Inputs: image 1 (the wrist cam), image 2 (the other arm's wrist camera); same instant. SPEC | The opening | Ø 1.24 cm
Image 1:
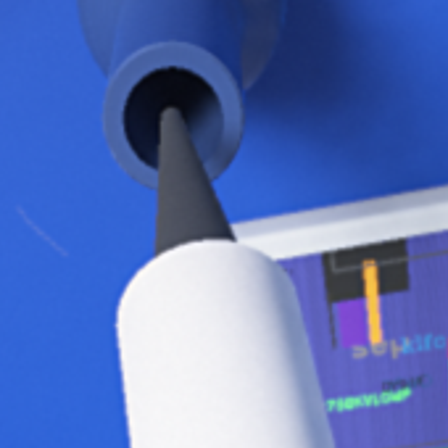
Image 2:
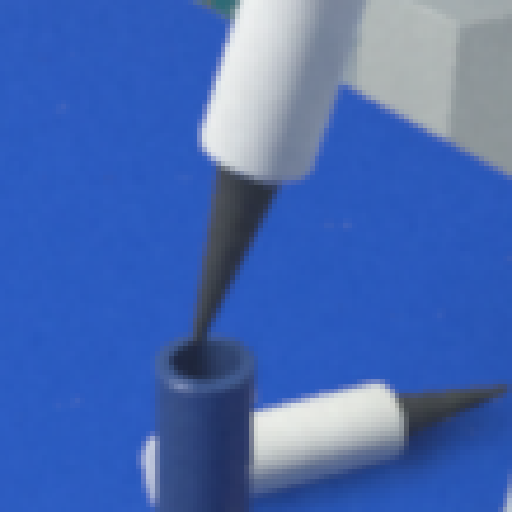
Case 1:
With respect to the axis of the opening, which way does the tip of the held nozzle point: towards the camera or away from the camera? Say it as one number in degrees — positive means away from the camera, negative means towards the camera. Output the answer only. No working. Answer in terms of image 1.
-12
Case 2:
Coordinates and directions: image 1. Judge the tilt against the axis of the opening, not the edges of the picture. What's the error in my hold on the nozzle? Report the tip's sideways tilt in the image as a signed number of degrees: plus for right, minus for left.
-8°
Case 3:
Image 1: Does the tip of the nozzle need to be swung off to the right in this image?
Yes.
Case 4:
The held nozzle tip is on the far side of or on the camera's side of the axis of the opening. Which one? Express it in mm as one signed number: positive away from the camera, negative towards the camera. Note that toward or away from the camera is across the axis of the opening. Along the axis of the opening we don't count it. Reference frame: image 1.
-2
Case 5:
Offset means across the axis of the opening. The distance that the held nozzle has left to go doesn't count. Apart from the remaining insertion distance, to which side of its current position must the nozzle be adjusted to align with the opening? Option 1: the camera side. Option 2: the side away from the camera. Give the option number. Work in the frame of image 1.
2
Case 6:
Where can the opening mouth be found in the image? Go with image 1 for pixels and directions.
(173, 121)
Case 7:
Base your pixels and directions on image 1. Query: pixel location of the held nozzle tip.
(171, 117)
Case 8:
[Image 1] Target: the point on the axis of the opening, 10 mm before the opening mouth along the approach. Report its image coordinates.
(171, 151)
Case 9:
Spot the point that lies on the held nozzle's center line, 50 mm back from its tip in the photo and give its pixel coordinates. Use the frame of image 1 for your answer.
(224, 410)
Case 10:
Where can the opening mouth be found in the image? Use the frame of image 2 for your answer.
(205, 360)
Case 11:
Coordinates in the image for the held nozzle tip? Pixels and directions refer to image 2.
(197, 339)
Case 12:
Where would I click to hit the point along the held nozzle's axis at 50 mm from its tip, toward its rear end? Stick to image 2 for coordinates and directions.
(279, 77)
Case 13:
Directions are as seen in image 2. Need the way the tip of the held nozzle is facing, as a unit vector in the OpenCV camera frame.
[-0.28, 0.88, 0.39]
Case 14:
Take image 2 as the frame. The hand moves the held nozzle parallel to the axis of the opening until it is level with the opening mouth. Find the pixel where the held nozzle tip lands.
(197, 357)
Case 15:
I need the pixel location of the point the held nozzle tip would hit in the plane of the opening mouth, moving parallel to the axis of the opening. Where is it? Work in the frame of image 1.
(172, 107)
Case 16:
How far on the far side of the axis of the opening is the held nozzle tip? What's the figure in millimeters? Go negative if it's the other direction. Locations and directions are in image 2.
1
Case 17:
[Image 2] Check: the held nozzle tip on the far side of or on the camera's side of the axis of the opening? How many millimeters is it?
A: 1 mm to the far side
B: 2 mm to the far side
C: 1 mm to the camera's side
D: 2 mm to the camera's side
A
